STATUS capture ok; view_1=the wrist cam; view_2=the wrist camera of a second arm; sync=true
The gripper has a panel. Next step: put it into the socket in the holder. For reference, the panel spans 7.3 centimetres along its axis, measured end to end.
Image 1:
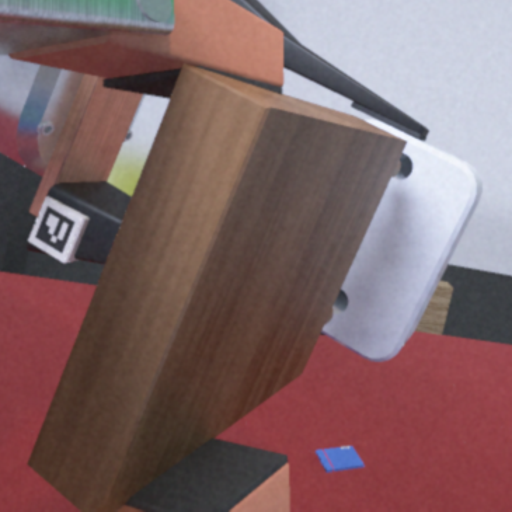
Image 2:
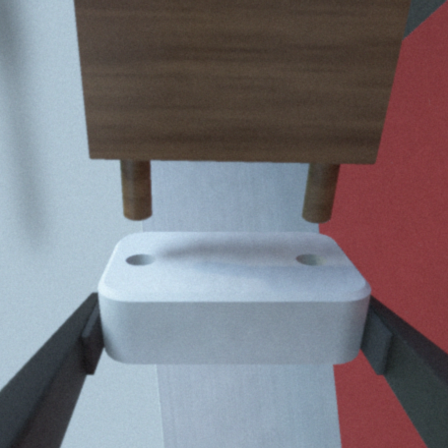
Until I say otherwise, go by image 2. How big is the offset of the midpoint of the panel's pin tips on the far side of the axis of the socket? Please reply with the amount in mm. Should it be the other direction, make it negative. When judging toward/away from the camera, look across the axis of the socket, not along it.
0.2
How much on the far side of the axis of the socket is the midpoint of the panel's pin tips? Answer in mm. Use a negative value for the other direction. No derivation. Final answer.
0.2
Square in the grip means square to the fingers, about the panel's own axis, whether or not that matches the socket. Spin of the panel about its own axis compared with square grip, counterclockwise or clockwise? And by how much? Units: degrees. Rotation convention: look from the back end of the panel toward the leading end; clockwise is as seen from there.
Clockwise, 27 deg
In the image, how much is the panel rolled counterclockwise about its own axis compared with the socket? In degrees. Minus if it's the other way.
1
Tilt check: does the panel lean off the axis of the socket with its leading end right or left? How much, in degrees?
Left, 1 deg
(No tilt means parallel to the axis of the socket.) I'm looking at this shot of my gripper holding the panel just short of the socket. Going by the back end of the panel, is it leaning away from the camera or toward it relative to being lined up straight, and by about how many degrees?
Toward the camera, 3°
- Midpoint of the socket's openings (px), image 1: (367,234)
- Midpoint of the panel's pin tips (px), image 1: (354,239)
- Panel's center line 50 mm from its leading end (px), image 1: (242,270)
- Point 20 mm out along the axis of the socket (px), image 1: (342,243)
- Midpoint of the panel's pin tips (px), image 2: (227,218)
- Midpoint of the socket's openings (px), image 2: (226,259)
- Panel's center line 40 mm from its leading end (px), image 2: (237,34)
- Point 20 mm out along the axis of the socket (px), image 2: (228,183)
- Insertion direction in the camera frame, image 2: [0.00, 0.89, 0.45]
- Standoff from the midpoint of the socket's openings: 11.3 mm
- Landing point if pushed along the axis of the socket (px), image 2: (225,259)
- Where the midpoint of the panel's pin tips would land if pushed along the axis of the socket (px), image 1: (368,234)
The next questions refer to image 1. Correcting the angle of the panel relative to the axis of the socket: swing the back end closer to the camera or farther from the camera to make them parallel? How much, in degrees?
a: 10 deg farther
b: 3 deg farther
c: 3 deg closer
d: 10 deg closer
c
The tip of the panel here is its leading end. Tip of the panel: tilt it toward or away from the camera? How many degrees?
Away, 3°
